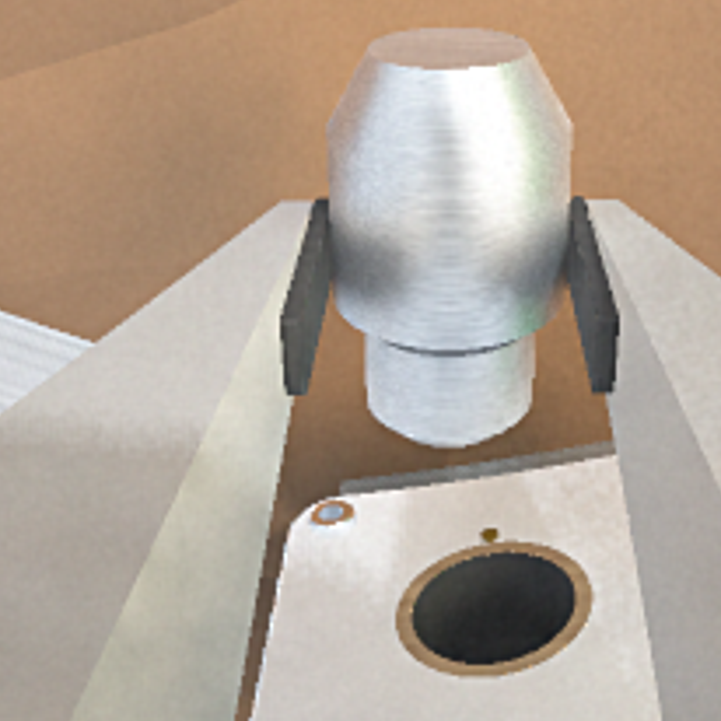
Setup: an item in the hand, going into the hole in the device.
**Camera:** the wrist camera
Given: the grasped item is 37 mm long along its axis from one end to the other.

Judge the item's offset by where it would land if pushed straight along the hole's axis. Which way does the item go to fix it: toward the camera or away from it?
Toward the camera, 8.9 mm.
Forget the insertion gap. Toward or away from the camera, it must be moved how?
Toward the camera
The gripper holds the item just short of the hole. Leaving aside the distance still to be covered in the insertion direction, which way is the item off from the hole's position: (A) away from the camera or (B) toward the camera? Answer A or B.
A
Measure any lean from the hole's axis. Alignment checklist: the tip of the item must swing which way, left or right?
right
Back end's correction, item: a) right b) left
b
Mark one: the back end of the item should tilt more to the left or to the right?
left
